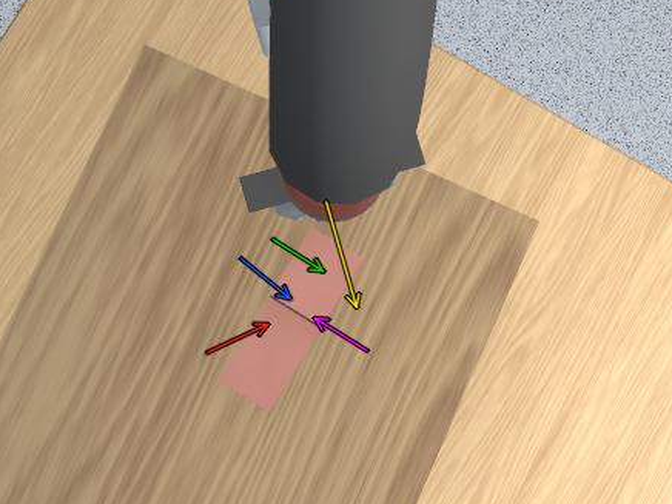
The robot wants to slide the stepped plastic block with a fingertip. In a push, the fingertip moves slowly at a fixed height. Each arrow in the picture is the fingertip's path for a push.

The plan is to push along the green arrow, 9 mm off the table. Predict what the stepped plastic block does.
It slides, and turns clockwise by about 25° (seen from above).
